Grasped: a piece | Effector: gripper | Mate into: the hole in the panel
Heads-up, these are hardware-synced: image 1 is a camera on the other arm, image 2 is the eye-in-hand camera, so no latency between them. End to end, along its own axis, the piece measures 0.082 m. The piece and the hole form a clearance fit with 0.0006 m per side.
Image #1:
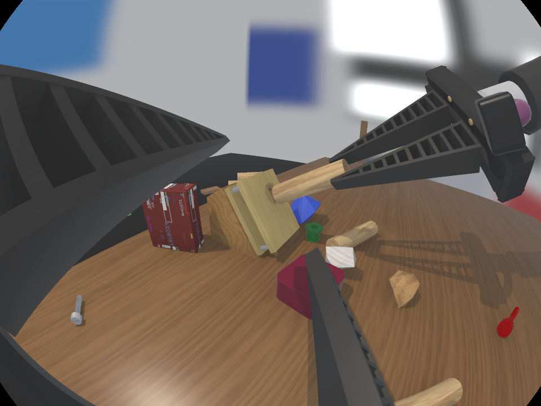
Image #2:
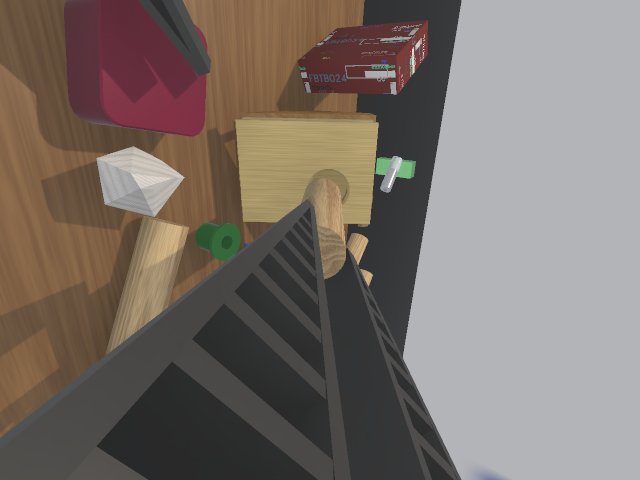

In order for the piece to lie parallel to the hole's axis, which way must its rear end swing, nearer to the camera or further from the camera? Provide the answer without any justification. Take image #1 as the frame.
further
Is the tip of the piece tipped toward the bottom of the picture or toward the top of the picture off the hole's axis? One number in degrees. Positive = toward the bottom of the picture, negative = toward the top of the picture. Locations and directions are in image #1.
-2
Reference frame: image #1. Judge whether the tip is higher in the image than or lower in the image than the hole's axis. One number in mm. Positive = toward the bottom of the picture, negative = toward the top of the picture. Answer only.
3.2
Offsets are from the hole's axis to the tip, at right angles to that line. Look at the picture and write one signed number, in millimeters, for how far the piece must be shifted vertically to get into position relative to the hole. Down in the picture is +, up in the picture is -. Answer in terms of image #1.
-3.2 mm
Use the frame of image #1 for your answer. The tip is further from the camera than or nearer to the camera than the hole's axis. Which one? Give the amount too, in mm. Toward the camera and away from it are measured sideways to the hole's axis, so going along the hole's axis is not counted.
further, 2.8 mm
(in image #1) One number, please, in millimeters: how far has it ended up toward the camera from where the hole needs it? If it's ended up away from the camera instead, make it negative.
-2.8 mm
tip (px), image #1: [278, 194]
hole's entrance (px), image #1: [273, 193]
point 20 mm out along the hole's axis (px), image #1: [287, 187]
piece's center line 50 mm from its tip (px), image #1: [317, 180]
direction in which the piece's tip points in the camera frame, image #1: [-0.74, 0.24, 0.63]
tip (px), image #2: [322, 196]
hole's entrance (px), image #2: [328, 190]
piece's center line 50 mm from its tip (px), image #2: [319, 224]
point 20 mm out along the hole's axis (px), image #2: [329, 200]
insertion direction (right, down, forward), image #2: [0.00, -0.40, 0.92]
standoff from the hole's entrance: 4.7 mm
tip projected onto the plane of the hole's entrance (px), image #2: [322, 194]
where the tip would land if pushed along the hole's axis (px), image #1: [275, 195]
